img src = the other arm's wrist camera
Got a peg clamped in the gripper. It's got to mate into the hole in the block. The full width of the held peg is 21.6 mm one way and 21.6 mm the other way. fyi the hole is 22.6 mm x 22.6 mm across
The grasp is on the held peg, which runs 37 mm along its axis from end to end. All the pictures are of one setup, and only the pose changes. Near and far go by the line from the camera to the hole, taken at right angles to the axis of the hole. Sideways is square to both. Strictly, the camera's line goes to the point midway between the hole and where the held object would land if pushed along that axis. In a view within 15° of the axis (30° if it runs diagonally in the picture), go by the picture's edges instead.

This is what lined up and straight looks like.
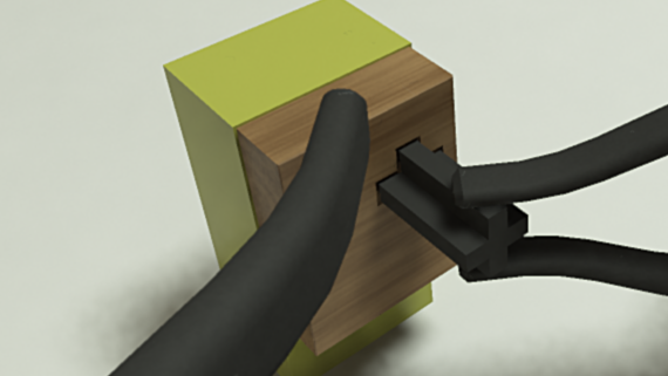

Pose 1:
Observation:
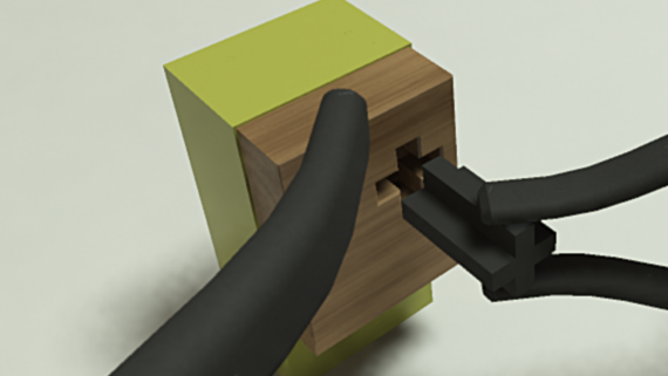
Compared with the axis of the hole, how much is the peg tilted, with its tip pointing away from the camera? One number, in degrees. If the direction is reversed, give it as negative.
1
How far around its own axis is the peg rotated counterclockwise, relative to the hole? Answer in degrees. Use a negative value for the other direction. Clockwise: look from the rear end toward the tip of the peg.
-1
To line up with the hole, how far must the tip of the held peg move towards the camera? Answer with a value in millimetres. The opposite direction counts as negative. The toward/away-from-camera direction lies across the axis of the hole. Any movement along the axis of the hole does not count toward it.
-2.3
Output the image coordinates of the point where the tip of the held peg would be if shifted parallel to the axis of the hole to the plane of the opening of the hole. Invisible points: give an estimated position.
[407, 171]
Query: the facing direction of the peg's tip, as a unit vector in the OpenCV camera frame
[-0.66, -0.44, 0.61]
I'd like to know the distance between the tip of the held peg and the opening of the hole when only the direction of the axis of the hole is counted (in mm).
11.6 mm

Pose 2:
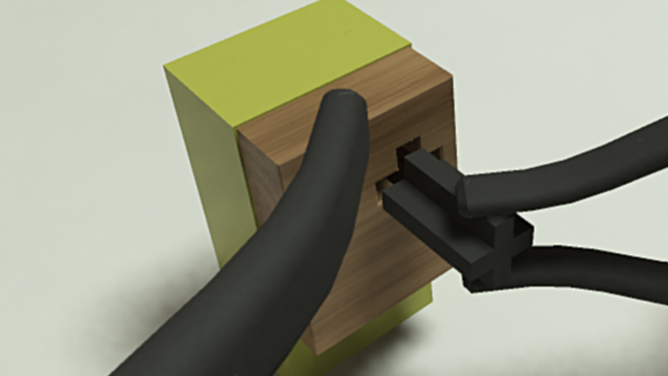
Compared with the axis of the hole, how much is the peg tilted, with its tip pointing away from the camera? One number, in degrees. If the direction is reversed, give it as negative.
0
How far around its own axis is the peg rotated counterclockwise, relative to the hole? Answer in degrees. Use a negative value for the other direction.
-4
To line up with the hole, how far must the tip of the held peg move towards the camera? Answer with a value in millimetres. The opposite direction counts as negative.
-2.3
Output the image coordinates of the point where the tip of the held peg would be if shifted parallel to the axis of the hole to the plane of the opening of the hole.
[403, 175]
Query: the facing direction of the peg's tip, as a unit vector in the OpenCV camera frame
[-0.67, -0.45, 0.59]
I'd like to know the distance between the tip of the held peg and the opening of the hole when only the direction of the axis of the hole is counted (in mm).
4.6 mm

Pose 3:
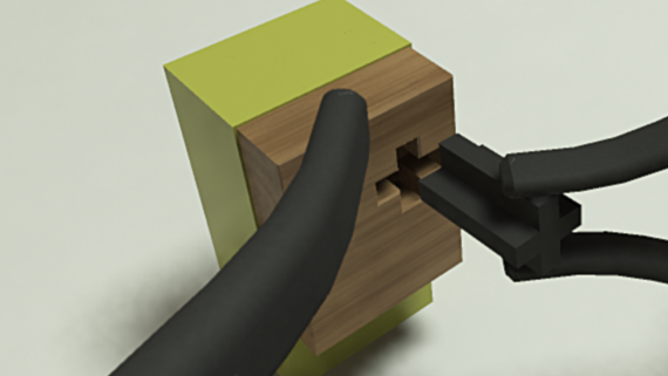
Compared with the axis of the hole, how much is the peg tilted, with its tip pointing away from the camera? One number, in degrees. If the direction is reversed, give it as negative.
4
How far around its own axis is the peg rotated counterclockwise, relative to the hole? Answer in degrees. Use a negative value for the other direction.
0
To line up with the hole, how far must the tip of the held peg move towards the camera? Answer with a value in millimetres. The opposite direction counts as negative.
-10.5
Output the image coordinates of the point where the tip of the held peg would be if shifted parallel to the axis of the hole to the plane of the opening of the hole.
[408, 138]
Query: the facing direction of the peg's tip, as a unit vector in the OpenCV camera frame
[-0.67, -0.39, 0.64]
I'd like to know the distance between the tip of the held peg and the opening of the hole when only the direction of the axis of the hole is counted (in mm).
18.6 mm

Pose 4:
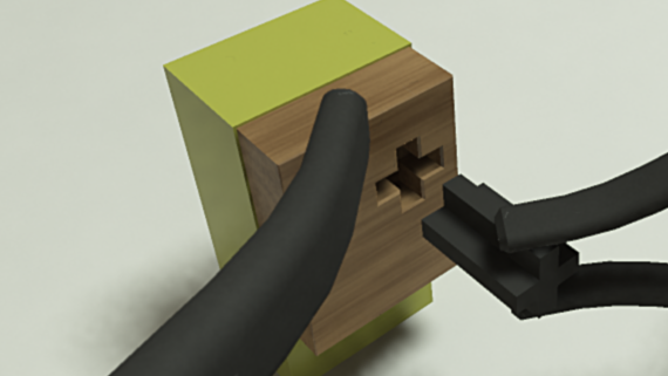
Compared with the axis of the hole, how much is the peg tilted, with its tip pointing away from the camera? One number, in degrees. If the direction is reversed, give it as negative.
0
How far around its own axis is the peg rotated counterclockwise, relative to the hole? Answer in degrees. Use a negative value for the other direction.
0
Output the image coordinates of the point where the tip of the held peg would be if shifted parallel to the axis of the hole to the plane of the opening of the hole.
[410, 175]
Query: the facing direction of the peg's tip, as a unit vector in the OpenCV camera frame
[-0.67, -0.45, 0.59]
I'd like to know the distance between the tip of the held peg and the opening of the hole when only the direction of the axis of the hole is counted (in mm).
18.8 mm

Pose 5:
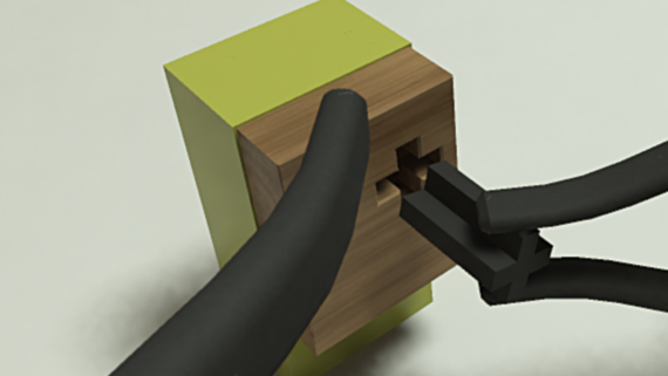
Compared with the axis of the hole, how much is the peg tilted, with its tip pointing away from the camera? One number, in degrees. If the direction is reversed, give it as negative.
-2
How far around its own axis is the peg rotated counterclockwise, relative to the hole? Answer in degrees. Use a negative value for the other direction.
-15
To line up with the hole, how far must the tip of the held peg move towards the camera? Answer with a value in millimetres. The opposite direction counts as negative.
2.0
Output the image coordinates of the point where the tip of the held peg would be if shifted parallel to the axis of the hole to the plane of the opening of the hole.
[411, 181]
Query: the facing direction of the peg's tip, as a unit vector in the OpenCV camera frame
[-0.69, -0.47, 0.55]
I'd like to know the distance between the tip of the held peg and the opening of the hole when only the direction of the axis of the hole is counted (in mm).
8.4 mm

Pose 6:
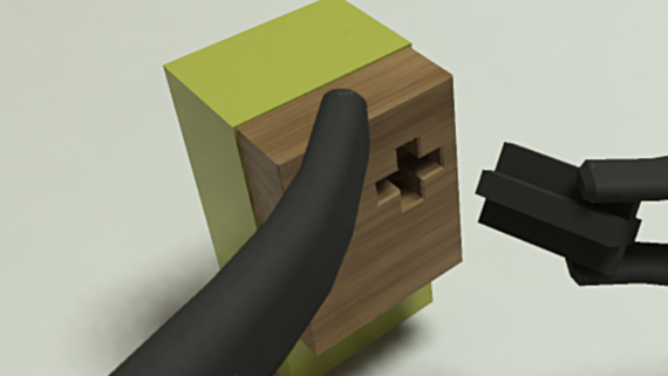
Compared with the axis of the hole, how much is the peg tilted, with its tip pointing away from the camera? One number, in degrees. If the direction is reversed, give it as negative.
-12
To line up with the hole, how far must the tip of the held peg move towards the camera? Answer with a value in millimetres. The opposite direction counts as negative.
-8.8
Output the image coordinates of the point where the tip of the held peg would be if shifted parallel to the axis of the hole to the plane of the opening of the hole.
[420, 128]
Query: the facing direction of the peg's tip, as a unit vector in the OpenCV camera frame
[-0.87, -0.31, 0.38]
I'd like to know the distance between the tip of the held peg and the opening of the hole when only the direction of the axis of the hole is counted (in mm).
30.6 mm
